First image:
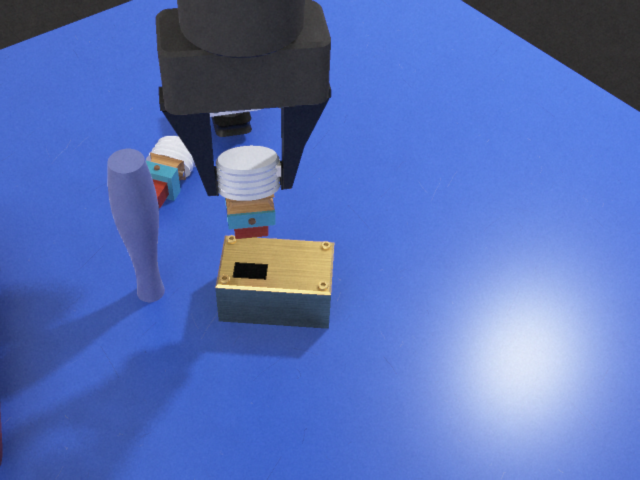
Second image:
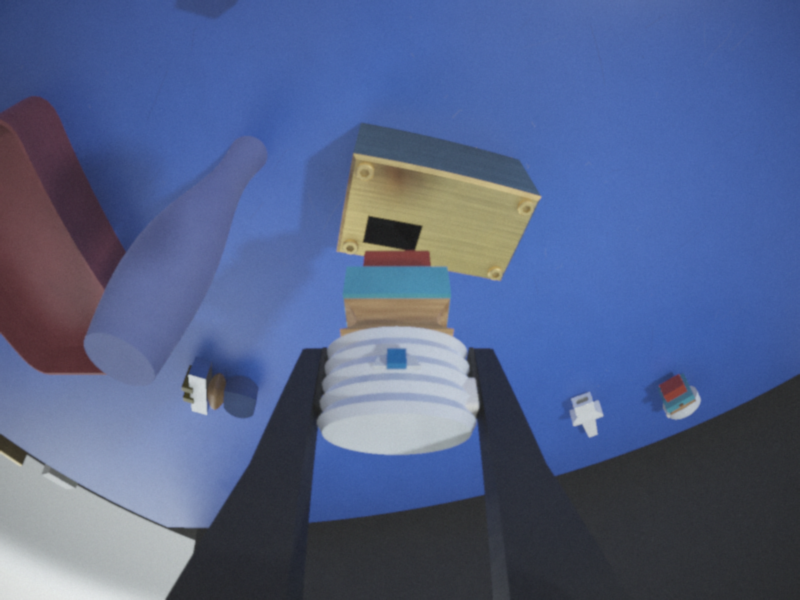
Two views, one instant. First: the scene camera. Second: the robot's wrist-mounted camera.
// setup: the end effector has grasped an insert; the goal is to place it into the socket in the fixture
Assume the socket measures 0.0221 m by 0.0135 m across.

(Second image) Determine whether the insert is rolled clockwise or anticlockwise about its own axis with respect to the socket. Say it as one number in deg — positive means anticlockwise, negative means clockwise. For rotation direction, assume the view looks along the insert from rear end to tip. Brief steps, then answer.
Across its tip, its midline runs from (367, 264) to (427, 264)
Matched to the socket, that would run from (367, 259) to (426, 269)
So it's rolled about 13° anticlockwise
So: 13
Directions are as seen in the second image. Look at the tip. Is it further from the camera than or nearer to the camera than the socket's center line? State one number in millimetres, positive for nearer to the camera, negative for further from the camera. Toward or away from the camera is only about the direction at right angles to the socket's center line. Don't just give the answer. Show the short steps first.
The second image: tip at (397, 264), socket at (392, 234)
The first image: tip at (250, 230), socket at (250, 270)
Let g be the gap along the axis, d the offset away from the second image's camera, and s the offset to the right in the second image
s ≈ 1.9 mm
In the second image it looks 10.1 mm out along the axis: 0.56 g + 0.83 d - 0.01 s = 10.1
In the first image it looks 25.3 mm out along the axis: 0.64 g - 0.77 d + 0.04 s = 25.3
Solving: g = 29.8 mm, d = -7.9 mm
So: 7.9
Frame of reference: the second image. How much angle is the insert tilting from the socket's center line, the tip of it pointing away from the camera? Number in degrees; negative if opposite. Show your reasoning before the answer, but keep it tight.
Tip at (397, 264)
50 mm back along its center line: (396, 390)
If it were straight, that would be at (396, 390)
The difference has a component of 0.0 px nearer to the camera
At about 2.25 px/mm, that's 0.0 / 2.25 = 0.0 mm
Its rear end leans asin(0.0 / 50) = 0° that way
So: 0
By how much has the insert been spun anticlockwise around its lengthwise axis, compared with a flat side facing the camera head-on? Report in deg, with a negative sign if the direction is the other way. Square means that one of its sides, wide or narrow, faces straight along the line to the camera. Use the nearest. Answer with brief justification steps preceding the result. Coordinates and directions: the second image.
Across its tip, its midline runs from (367, 264) to (427, 264)
Square to the camera, that would run from (367, 264) to (427, 264)
So it's rolled about 0°
So: 0
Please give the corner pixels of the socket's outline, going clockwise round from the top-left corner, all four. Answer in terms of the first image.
(234, 261), (268, 264), (266, 279), (232, 277)
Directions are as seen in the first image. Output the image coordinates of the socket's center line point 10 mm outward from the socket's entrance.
(249, 260)
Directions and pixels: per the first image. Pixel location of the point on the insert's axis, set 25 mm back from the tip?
(249, 203)
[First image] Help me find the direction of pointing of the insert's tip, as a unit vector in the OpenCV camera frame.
[-0.03, 0.67, 0.74]
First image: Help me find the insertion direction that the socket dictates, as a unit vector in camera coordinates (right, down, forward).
[-0.03, 0.67, 0.74]
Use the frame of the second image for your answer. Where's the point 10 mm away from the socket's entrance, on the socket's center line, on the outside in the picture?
(391, 248)
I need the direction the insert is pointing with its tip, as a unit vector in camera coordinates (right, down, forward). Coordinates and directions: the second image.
[0.00, -0.70, 0.72]
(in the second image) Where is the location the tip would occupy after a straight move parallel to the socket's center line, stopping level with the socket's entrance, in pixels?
(397, 217)
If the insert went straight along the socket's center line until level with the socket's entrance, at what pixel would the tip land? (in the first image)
(252, 261)
